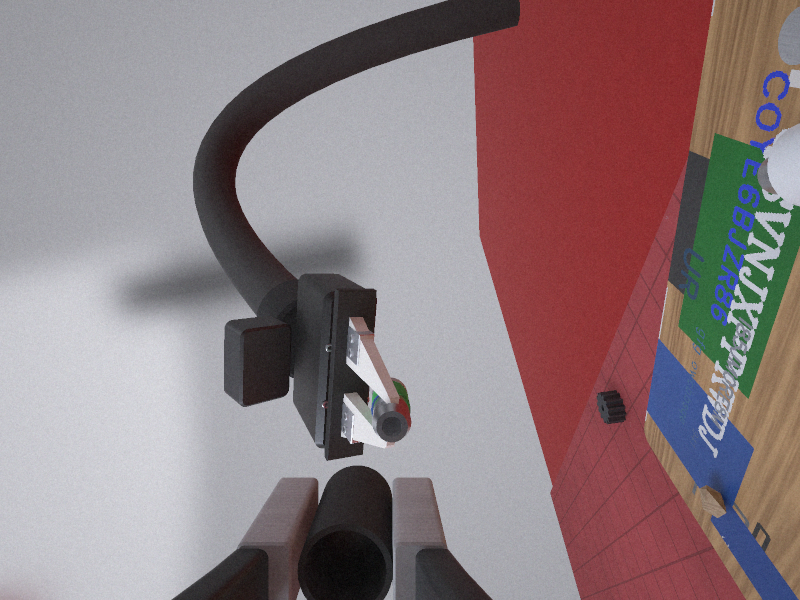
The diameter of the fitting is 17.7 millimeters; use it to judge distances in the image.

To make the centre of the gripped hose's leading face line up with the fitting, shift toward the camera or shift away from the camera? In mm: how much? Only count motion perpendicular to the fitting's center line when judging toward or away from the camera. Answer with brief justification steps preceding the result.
Leading end at (357, 499), fitting at (392, 426)
Gap along the axis ≈ 59.5 mm
Pushed straight on, it lands at (365, 434)
Its miss has a component of 8.4 px away from the camera
Scale that way ≈ 2.28 px/mm
Offset = 8.4 / 2.28 = 3.7 mm
Final answer: toward, 3.7 mm

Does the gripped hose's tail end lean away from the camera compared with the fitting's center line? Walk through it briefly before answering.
If it were straight, the gripped hose would be seen about 26° from end-on
It's seen about 24° from end-on
Its tail end leans 26 - 24 = 2° toward the camera, so its leading end points away from the camera
Final answer: no

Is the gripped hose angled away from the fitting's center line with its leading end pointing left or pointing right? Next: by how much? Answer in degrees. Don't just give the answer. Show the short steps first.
Leading end at (357, 499)
30 mm back along its center line: (347, 557)
If it were straight, that would be at (350, 561)
The difference has a component of 2.6 px left
At about 4.33 px/mm, that's 2.6 / 4.33 = 0.6 mm
Its tail end leans asin(0.6 / 30) = 1° that way, so its leading end points right
Final answer: right, 1°

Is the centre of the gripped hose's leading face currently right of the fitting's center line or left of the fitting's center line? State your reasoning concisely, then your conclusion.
Leading end at (357, 499), fitting at (392, 426)
Gap along the axis ≈ 59.5 mm
Pushed straight on, it lands at (365, 434)
Its miss has a component of 26.6 px left
Scale that way ≈ 2.3 px/mm
Offset = 26.6 / 2.3 = 11.6 mm
Final answer: left
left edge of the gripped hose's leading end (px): (322, 498)
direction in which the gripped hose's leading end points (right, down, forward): [0.00, 0.00, 1.00]
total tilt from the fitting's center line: 2°
